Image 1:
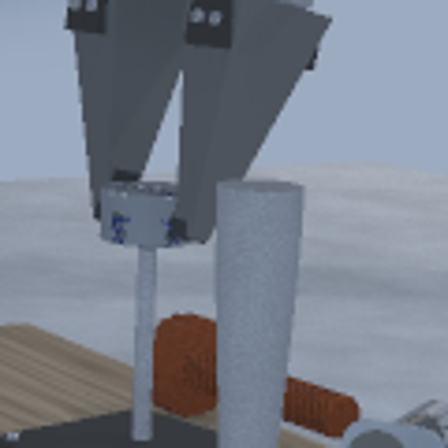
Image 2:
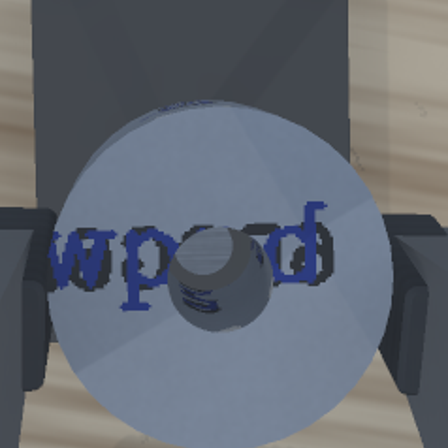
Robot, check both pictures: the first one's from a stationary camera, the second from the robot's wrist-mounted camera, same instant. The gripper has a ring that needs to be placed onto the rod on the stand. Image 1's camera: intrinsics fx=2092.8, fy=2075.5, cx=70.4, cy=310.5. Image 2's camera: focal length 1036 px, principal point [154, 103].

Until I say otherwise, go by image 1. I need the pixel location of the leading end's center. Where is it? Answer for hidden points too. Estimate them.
[146, 238]

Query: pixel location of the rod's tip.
[147, 247]

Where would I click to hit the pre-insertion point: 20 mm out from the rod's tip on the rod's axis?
[150, 186]

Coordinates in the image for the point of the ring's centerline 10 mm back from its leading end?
[148, 208]

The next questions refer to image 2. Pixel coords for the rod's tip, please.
[203, 245]

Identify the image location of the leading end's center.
[206, 246]

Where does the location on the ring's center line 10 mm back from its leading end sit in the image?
[214, 265]

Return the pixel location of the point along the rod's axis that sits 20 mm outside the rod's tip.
[221, 286]

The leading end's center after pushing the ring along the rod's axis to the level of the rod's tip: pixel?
[204, 241]

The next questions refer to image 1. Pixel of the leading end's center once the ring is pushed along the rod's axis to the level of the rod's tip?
[146, 247]

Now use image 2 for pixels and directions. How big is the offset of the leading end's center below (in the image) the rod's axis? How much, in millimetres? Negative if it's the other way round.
0

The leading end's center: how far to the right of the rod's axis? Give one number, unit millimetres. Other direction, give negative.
0
